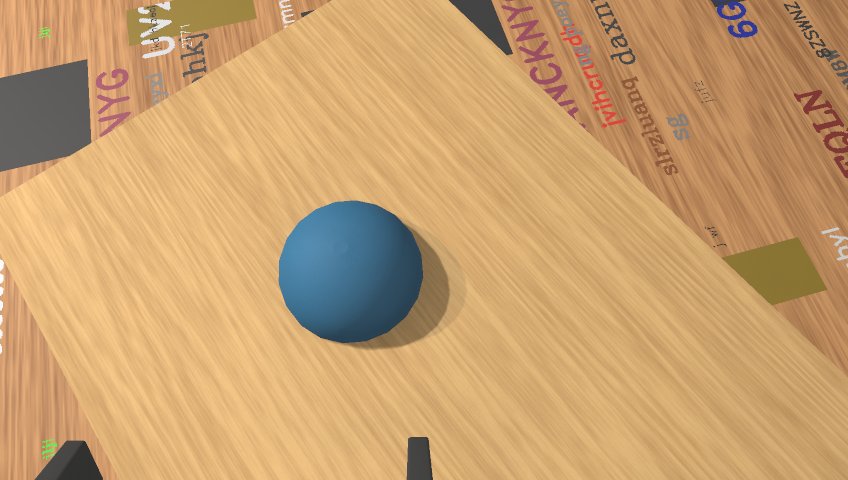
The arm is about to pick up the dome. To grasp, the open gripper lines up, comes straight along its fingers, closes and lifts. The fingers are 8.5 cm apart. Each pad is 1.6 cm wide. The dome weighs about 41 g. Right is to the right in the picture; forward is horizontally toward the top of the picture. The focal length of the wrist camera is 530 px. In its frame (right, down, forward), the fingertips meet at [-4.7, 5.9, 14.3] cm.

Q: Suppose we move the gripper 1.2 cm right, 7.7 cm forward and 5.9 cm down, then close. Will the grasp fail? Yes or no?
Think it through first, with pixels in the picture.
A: Open fingertips: [246, 259] and [445, 257]
Their height above the table: 1.5 cm
Way in: clear.
The fingers overlap it by 2.3 cm from their tips.
Width at the pads: 6.0 cm
Once gripped, the pads press on it about 15° from head-on.
Weight: about 41 g
Center of mass: [348, 263]
The pads can hold that.
Answer: No

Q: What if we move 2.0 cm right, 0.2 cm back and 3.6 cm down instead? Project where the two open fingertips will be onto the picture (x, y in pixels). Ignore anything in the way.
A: [216, 463] and [473, 461]
